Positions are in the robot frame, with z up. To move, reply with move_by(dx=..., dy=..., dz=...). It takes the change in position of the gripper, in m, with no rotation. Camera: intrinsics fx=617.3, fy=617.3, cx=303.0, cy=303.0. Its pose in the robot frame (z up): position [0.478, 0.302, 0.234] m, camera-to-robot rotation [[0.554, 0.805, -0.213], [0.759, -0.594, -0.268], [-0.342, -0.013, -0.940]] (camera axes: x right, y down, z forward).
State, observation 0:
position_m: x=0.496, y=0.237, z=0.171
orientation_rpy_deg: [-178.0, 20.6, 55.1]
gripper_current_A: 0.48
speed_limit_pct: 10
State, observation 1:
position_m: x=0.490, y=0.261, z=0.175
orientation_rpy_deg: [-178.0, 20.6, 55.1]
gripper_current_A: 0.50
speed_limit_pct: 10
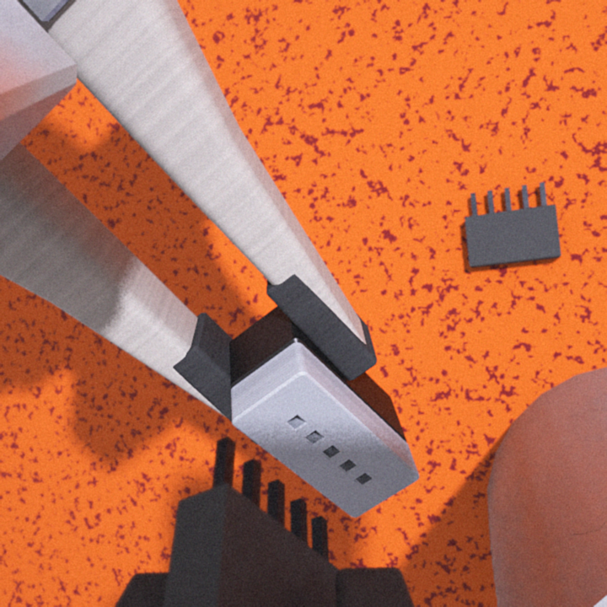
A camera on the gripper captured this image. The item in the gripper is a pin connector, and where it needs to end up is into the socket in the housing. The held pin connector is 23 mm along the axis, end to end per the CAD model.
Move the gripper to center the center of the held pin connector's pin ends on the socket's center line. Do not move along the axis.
move_by(dx=0.019, dy=-0.006, dz=-0.017)

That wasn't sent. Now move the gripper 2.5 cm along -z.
move_by(dx=0.000, dy=0.000, dz=-0.025)
